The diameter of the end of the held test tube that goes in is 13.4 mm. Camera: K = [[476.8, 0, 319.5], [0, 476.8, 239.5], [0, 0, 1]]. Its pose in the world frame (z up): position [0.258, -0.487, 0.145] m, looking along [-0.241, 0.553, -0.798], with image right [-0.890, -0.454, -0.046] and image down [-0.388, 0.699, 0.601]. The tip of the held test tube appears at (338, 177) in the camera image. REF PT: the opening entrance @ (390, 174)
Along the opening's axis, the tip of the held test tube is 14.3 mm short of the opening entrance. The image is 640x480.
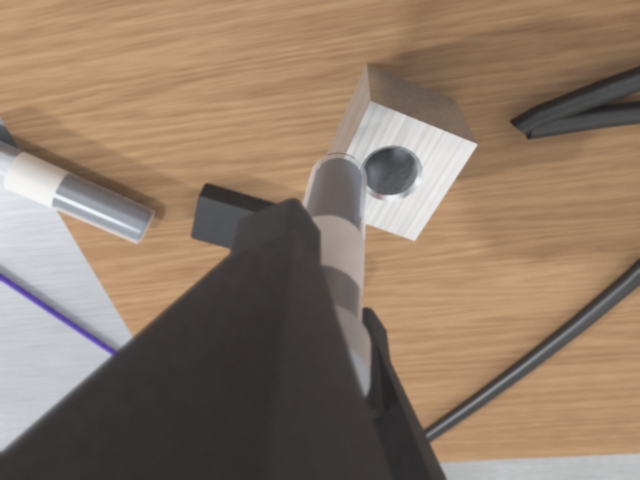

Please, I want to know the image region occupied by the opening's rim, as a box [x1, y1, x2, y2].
[363, 149, 418, 197]

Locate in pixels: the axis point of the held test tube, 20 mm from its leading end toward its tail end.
(332, 218)

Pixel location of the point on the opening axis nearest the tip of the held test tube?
(394, 202)

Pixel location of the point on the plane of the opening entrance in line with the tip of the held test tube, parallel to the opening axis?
(339, 150)

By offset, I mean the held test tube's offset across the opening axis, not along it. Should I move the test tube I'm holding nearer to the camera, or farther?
I should move it farther.

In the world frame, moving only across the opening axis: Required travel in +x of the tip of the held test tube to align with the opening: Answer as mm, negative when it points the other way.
-15.6

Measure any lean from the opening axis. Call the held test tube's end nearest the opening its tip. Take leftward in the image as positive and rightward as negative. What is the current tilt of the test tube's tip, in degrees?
-2.5°

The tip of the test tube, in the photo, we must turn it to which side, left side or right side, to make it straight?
left

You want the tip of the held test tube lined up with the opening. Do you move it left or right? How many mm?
Right, 13.1 mm

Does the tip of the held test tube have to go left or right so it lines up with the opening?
Right

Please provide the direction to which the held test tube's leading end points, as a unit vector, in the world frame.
[-0.08, 0.05, -1.00]

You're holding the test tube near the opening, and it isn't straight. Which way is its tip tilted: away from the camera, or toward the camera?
away

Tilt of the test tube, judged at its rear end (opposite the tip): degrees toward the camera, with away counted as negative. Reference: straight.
4.8°

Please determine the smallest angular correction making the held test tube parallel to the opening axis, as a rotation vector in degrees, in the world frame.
[-3, -5, 0]

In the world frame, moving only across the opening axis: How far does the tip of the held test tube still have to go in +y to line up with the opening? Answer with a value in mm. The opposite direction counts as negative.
-0.3
